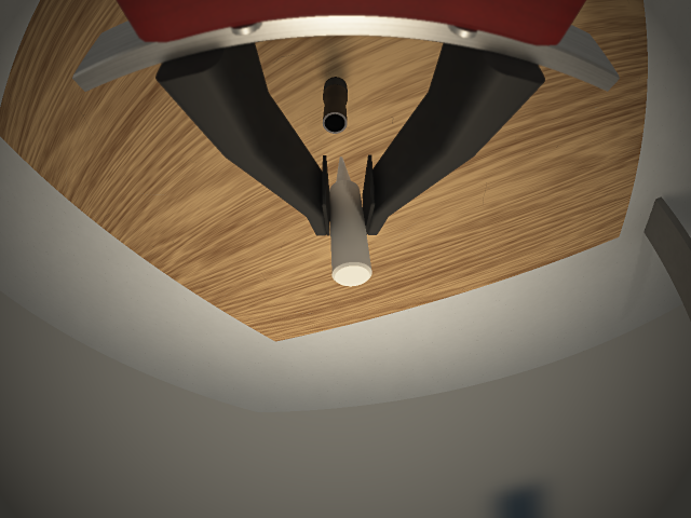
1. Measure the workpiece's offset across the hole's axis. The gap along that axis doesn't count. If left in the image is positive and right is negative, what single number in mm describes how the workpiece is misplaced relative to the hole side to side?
-4.0 mm

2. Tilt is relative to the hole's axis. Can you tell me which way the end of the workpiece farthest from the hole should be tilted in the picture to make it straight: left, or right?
Left

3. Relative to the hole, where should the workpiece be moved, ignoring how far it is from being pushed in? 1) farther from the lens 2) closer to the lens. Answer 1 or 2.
2
